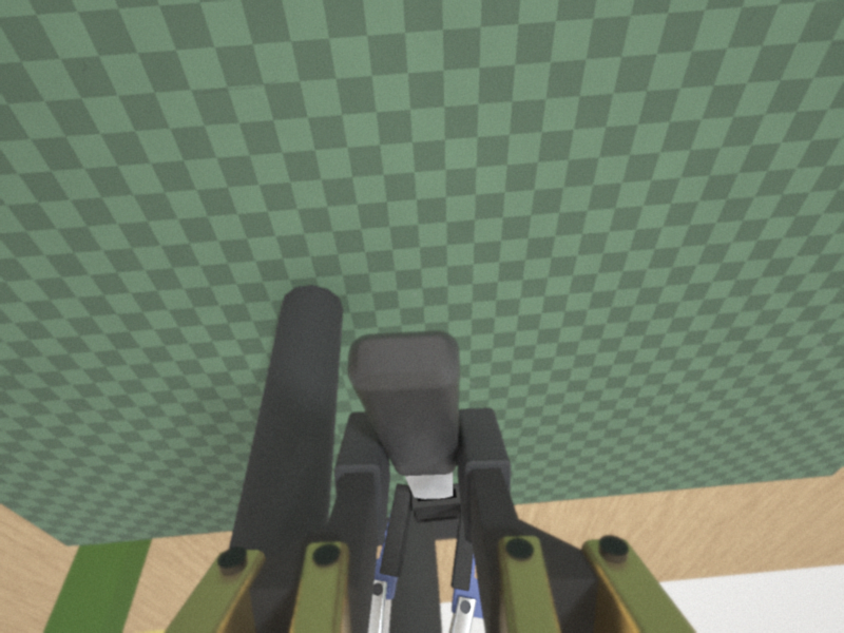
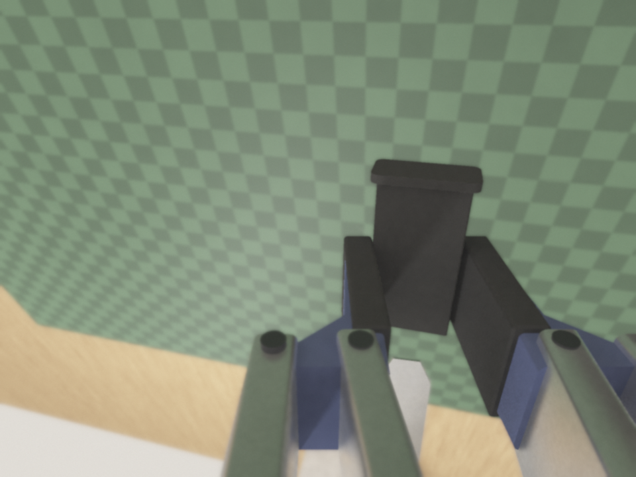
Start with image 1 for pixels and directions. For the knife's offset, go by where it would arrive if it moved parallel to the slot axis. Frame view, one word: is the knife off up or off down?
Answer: down

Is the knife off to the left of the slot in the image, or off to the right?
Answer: It's off to the left.

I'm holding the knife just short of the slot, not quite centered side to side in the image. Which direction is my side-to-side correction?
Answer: Rightward.

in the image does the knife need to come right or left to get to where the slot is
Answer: right

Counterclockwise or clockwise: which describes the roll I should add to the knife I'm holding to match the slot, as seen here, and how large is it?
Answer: Counterclockwise, 4°.
